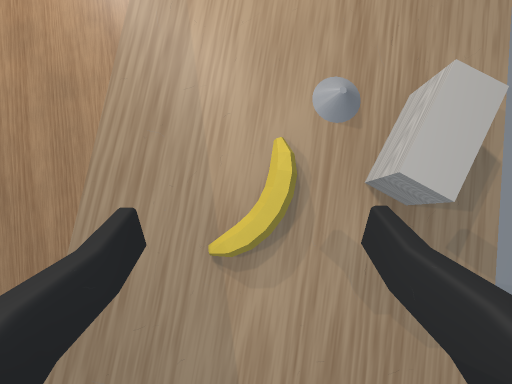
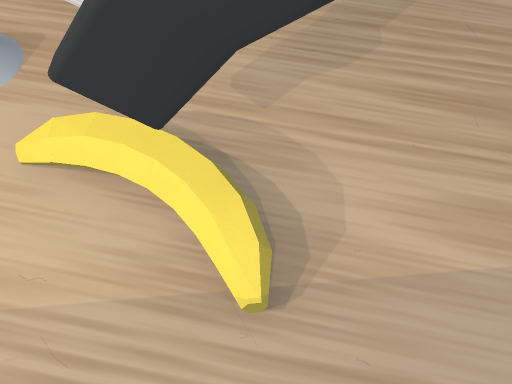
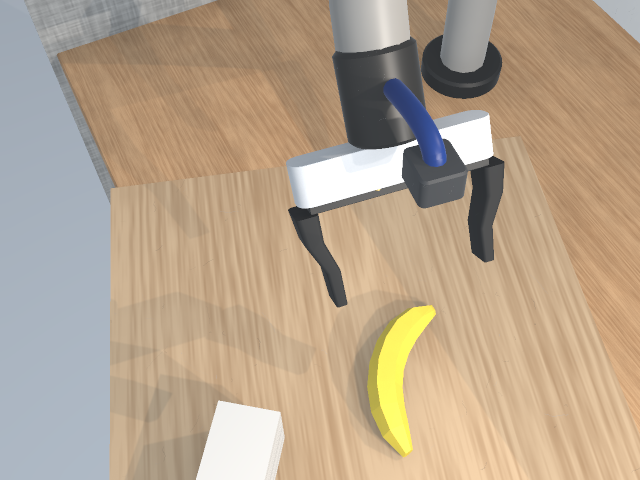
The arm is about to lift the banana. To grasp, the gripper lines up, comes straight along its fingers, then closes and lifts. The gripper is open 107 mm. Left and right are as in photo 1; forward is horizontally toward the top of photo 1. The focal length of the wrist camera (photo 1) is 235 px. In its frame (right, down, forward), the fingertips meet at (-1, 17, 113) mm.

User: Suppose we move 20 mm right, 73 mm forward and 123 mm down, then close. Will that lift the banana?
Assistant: Yes.

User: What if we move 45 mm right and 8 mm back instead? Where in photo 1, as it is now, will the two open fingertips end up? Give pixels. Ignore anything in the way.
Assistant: (236, 246) and (460, 244)

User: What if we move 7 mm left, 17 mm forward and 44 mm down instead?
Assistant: (163, 199) and (323, 198)

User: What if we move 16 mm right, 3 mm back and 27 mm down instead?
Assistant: (191, 230) and (372, 229)

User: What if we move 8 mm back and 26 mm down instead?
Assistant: (162, 239) and (345, 238)

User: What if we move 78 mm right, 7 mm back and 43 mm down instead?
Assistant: (291, 236) and (453, 234)

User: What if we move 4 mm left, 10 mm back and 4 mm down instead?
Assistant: (137, 248) and (354, 246)

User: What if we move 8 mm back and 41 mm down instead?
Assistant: (171, 237) and (336, 235)
